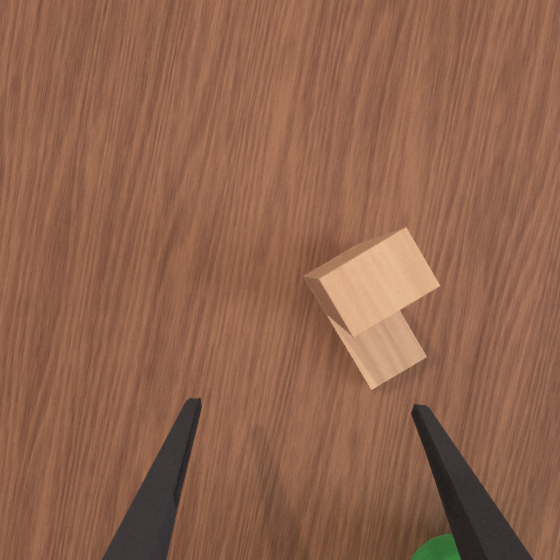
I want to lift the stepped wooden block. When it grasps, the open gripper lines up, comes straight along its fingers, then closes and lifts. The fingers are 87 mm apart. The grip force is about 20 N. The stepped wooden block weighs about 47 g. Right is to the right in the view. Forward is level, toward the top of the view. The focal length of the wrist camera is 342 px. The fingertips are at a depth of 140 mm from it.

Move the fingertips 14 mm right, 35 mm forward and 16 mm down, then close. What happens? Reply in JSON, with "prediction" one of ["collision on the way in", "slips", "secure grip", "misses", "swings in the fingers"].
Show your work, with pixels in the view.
Open fingertips: [239, 313] and [429, 318]
Their height above the table: 38 mm
Way in: clear.
The fingers overlap it by 10 mm from their tips.
They meet a corner or a slope.
That's too steep for friction to hold.
Answer: {"prediction": "slips"}
